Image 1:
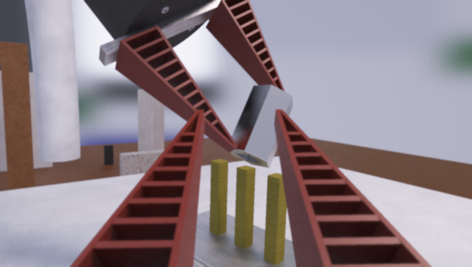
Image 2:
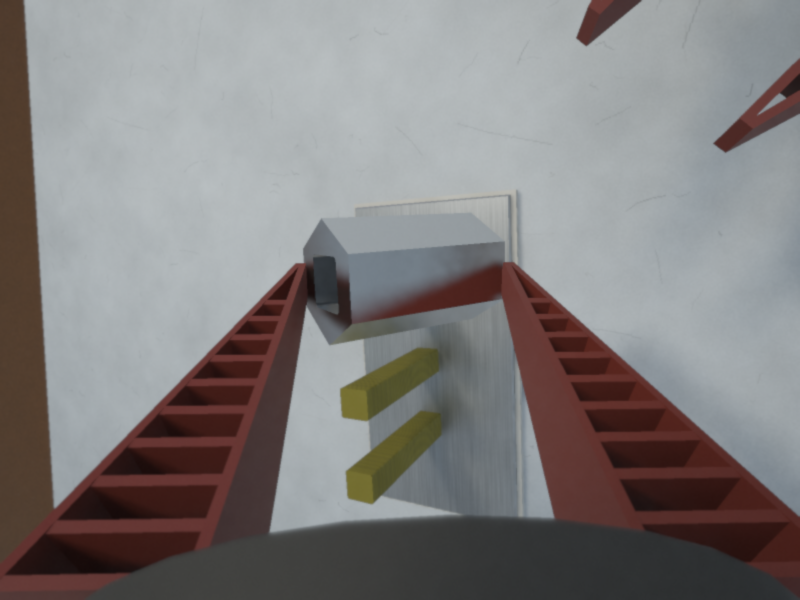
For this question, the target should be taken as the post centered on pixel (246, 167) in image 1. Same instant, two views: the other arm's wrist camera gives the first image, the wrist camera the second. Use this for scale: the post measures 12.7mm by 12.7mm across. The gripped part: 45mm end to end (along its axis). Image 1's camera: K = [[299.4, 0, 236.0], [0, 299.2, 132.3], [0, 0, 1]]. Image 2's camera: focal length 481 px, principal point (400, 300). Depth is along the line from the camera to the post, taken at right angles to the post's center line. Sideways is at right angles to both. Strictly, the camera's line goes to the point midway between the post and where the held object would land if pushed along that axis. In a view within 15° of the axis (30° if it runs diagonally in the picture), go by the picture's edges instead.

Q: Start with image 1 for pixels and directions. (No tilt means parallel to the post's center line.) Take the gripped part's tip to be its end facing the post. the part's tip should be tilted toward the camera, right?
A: no
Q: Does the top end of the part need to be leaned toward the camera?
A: Yes
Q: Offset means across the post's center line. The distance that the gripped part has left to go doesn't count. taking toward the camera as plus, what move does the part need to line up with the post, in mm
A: -82 mm
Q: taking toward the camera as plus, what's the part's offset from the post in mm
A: +82 mm
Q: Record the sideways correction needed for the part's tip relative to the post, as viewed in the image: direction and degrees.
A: Right, 19°
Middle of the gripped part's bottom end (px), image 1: (248, 158)
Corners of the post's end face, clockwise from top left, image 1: (236, 167), (245, 165), (256, 167), (246, 170)
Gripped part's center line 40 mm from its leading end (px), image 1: (270, 102)
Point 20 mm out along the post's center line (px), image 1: (246, 145)
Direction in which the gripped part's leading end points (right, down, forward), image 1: [-0.38, 0.89, -0.27]
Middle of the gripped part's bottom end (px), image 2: (472, 266)
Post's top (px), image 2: (353, 404)
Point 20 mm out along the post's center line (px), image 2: (324, 422)
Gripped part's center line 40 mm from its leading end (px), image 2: (344, 281)
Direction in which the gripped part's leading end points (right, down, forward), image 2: [0.85, -0.12, 0.52]
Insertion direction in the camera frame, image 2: [0.46, -0.14, 0.88]
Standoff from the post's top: 25 mm
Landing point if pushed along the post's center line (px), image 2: (497, 260)
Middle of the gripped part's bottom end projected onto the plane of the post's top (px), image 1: (247, 198)
